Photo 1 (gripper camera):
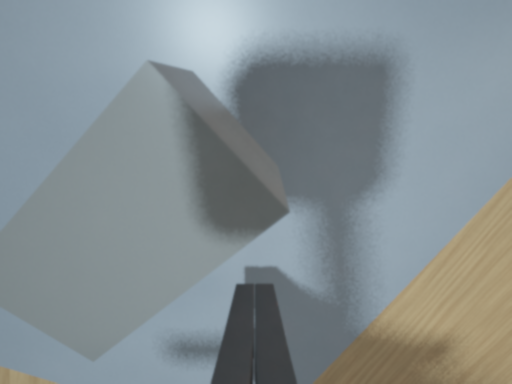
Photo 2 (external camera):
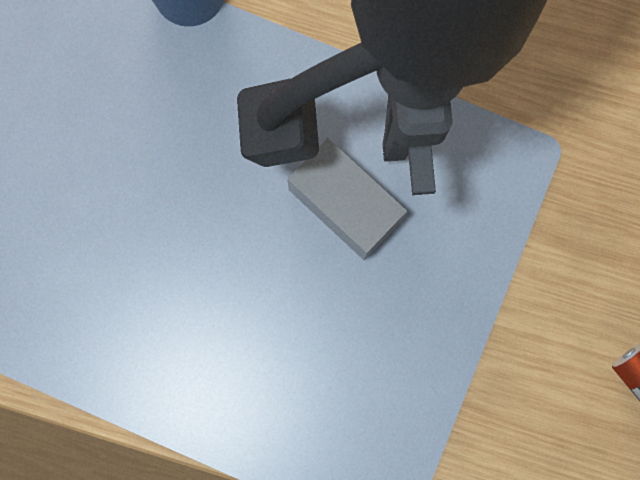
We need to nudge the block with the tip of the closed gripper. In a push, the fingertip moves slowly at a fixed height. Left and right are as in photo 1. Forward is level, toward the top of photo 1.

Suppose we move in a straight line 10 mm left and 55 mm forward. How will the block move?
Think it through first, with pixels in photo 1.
The push goes from [254, 299] to [211, 116].
In photo 1, it goes mostly up.
The center of mass is at [143, 214]. Projected to the push's height, it's at [148, 209].
The push's line passes right of the center of mass.
Pushing up, right of the center of mass, turns it counterclockwise.
Answer: It slides, and turns counterclockwise by about 40° (seen from above).
